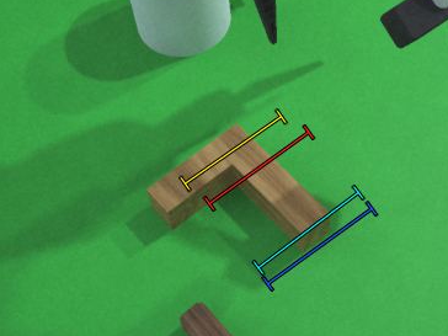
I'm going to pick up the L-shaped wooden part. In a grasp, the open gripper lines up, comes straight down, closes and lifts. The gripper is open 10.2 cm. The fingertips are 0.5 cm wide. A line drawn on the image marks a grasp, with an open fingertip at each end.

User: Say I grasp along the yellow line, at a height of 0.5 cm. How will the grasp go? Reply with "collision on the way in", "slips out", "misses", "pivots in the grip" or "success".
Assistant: collision on the way in
